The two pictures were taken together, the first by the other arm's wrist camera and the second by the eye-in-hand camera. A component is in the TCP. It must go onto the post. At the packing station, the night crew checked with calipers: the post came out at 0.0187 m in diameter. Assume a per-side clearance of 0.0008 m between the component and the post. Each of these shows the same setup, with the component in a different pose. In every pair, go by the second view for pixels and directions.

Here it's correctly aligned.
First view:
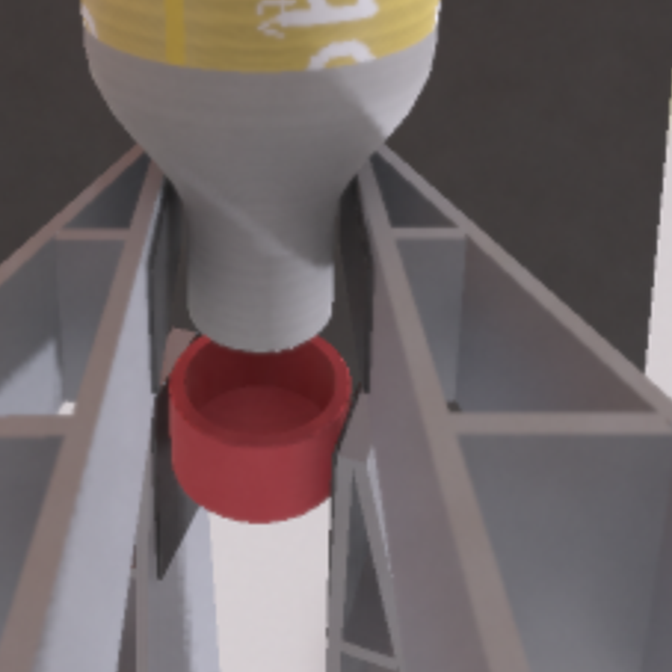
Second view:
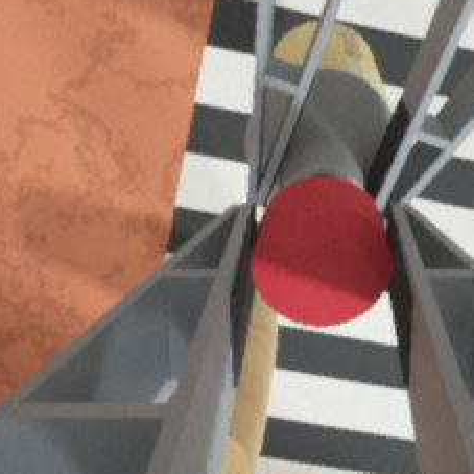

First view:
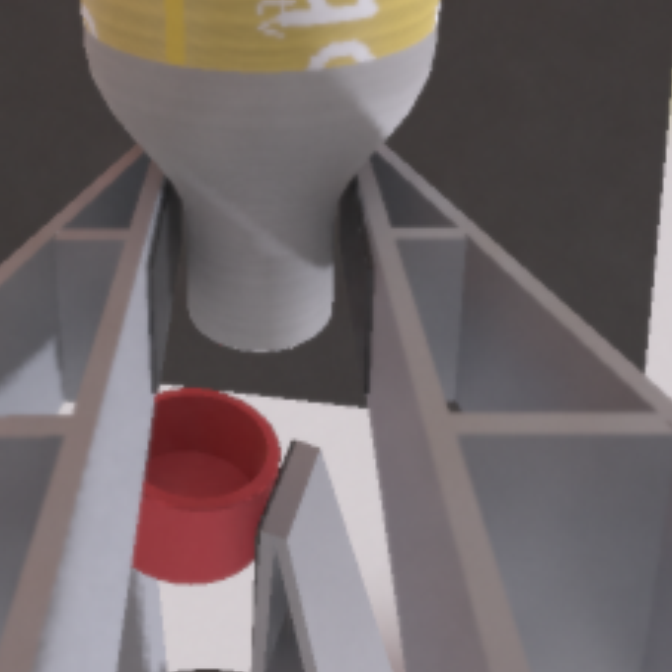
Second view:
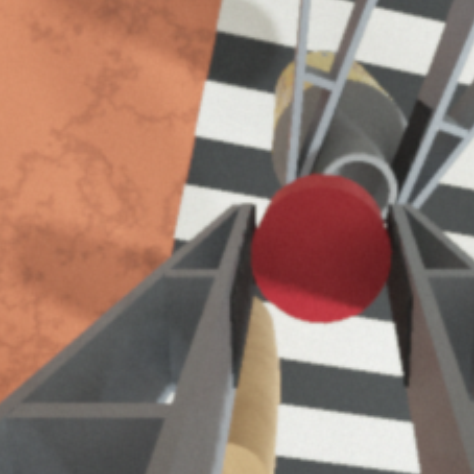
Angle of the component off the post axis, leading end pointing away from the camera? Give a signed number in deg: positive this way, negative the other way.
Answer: +7

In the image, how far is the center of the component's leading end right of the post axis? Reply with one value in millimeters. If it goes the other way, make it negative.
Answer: -9

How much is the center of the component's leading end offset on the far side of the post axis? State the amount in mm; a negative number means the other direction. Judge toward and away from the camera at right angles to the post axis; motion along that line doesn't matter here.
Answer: -2

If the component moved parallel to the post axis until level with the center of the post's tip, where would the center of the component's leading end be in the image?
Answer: (315, 193)
